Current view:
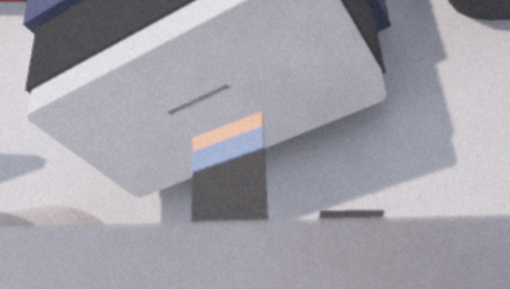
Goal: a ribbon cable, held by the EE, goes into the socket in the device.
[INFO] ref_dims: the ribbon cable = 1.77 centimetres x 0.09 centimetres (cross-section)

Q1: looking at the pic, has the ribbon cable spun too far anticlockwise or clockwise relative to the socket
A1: clockwise
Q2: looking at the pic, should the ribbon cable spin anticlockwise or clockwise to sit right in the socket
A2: anticlockwise
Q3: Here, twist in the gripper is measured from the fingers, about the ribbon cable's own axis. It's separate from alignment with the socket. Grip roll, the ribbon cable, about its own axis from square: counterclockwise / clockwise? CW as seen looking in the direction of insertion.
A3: Counterclockwise
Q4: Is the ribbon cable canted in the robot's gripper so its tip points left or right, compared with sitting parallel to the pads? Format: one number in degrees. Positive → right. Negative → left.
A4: 0.0
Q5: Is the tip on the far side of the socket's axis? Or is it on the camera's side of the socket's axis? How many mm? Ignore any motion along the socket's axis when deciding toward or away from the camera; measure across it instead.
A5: Camera's side, 9.3 mm
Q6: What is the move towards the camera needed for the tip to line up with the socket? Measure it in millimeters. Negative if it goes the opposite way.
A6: -9.3
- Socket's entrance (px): (198, 100)
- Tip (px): (227, 126)
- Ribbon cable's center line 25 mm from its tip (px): (228, 218)
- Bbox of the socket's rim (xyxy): [167, 84, 230, 115]
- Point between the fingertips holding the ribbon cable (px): (232, 267)
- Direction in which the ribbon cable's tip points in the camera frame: [-0.01, -0.84, 0.54]
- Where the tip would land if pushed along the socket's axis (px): (225, 73)
